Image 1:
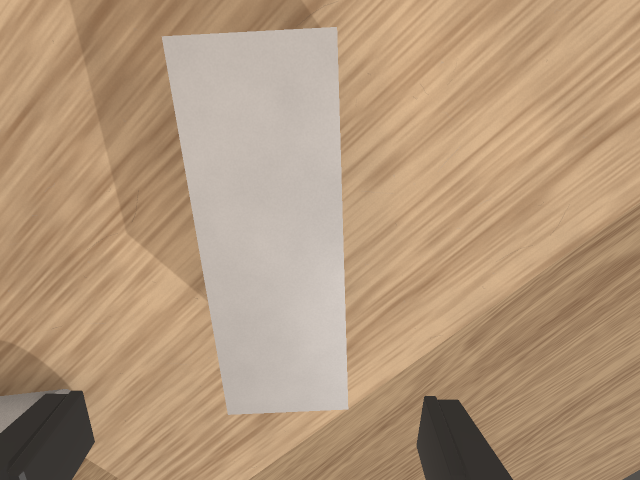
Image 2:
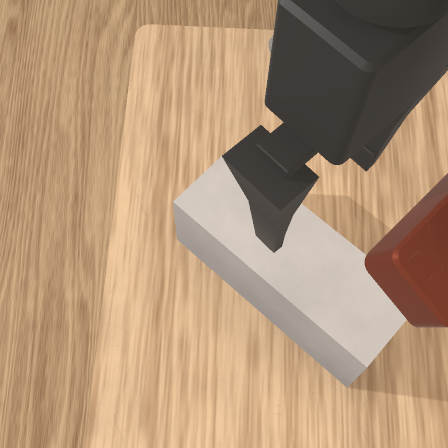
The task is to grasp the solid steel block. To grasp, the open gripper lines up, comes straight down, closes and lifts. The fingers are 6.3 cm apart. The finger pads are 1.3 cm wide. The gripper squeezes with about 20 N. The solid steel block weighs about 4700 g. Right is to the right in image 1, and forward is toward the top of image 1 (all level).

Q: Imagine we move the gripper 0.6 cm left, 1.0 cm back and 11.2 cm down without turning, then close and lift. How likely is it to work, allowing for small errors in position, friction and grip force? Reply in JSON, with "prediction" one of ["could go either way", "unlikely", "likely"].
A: {"prediction": "unlikely"}

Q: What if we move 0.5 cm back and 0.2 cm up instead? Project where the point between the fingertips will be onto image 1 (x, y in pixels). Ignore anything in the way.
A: (256, 442)
